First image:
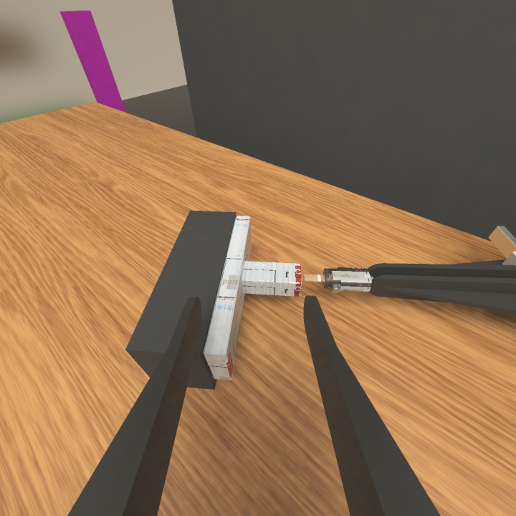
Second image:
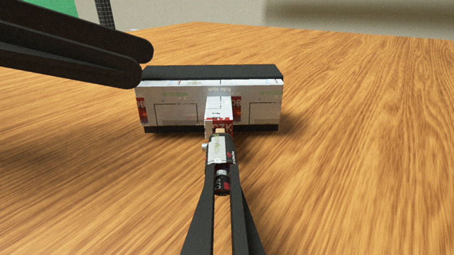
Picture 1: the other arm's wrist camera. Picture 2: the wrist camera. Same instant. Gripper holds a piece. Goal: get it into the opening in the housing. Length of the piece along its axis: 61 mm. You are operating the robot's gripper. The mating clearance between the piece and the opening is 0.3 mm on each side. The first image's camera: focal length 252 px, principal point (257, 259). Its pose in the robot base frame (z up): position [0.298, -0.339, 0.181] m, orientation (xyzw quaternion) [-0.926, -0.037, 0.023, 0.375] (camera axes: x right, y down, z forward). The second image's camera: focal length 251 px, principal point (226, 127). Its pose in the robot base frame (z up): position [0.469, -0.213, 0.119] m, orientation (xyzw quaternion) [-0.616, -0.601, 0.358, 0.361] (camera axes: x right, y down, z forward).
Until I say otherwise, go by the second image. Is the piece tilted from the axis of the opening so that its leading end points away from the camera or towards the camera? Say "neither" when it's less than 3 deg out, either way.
neither
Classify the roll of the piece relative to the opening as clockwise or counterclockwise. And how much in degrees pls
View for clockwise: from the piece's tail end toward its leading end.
Hard to tell from this view: somewhere between 10 deg clockwise and 20 deg counterclockwise. A closer look or another angle would help.
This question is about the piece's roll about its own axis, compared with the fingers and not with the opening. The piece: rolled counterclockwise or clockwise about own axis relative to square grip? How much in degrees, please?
Hard to tell from this view: probably between 9 deg clockwise and 21 deg counterclockwise. I'd look again from closer, or from another side.
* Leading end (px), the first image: (303, 277)
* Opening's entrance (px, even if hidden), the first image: (300, 280)
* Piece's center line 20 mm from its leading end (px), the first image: (331, 278)
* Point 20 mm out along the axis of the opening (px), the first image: (327, 281)
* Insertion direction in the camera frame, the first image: [-1.00, -0.05, 0.07]
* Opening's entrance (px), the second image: (218, 129)
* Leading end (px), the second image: (220, 129)
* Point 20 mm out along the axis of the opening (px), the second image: (218, 145)
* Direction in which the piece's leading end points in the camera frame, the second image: [-0.04, -0.47, 0.88]
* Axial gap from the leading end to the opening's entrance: 3 mm
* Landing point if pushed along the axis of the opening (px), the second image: (220, 127)
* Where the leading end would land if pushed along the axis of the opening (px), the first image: (300, 277)
